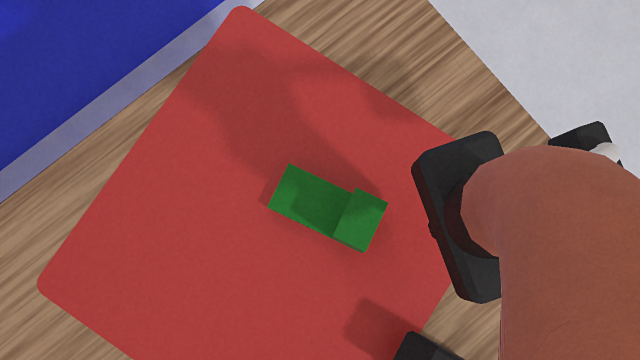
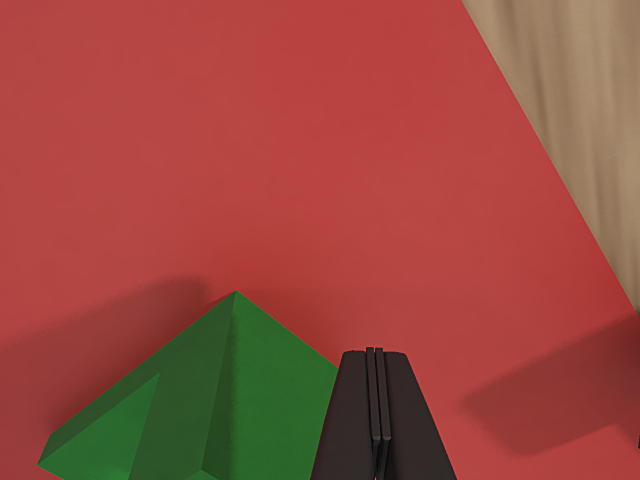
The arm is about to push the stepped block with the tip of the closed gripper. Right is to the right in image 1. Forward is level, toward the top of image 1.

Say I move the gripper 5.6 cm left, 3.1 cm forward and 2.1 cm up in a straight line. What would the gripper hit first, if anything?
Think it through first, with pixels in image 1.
Path of the gripper's tip: (436, 228) to (364, 185)
Height above the table: 5.3 cm to 7.4 cm
Nothing is in the way.
Answer: Nothing
